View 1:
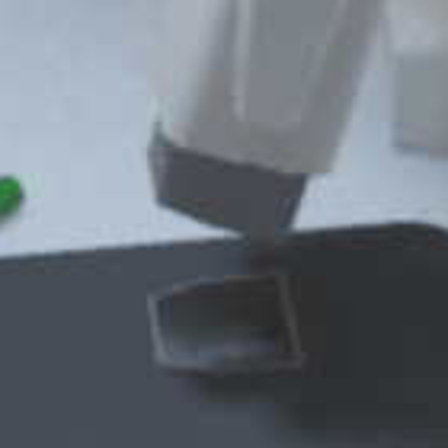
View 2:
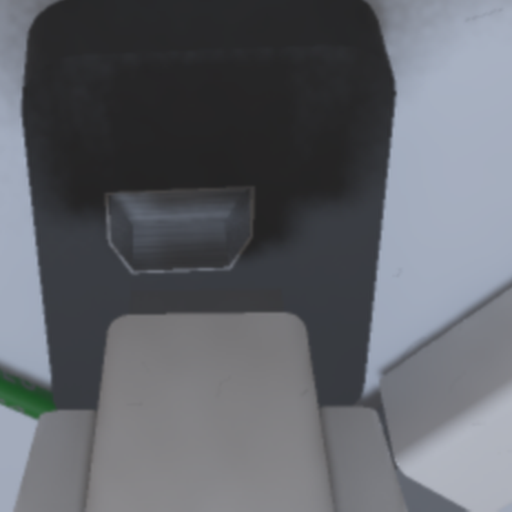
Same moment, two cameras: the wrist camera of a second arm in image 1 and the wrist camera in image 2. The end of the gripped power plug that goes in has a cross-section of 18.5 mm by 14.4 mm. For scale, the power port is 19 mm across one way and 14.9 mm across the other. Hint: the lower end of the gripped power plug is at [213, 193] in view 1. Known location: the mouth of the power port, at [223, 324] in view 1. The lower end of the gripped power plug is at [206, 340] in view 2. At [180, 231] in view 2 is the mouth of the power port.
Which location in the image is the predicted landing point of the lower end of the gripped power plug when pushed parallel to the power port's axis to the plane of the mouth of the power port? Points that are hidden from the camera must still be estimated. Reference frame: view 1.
[220, 336]

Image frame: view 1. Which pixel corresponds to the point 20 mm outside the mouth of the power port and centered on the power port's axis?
[215, 167]

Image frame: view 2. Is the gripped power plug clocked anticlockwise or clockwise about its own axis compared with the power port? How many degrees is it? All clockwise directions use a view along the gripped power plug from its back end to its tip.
0°

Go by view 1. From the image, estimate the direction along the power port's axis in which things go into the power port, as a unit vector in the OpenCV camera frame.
[0.04, 0.92, 0.39]

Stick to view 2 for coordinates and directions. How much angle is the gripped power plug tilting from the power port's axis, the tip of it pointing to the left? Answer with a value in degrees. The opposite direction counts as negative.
-2

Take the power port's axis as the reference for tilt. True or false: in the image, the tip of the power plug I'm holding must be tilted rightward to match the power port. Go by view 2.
False

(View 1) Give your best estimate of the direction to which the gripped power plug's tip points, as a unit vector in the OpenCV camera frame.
[-0.28, 0.91, 0.30]

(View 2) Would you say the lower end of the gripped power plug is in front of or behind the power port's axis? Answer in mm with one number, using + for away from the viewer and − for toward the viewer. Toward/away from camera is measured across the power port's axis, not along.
0.6

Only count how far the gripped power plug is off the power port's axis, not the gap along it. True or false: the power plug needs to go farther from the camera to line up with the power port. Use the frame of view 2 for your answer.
False

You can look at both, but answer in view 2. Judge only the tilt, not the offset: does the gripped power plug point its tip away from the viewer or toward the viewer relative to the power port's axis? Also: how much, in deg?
19° away

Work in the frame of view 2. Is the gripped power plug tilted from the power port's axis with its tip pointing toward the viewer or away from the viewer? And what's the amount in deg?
19° away

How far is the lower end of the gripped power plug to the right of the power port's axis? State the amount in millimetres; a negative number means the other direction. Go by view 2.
2.5

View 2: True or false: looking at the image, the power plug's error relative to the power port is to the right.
True

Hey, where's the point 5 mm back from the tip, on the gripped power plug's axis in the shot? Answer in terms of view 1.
[226, 152]

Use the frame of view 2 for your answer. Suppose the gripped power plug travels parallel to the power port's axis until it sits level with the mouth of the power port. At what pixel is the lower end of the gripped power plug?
[199, 233]
